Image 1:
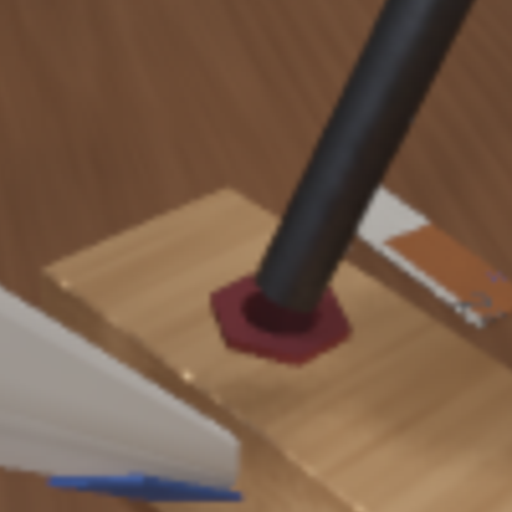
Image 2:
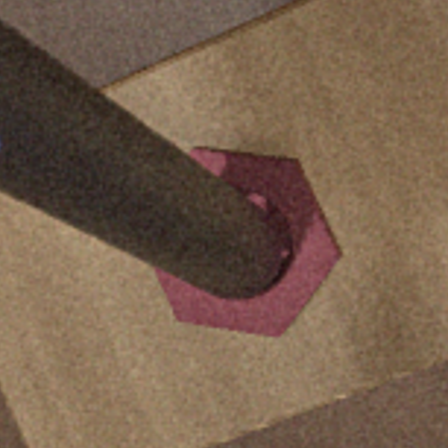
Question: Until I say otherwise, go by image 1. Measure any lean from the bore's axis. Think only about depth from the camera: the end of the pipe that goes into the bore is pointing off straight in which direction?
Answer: Toward the camera

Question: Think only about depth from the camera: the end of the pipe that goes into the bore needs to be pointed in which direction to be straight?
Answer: Away from the camera

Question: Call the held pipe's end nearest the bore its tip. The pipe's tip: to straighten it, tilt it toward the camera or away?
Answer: Away, by 9°.

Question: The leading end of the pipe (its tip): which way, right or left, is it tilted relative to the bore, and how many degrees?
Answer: Left, 17°

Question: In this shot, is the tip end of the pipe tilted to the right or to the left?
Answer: It's tilted to the left.
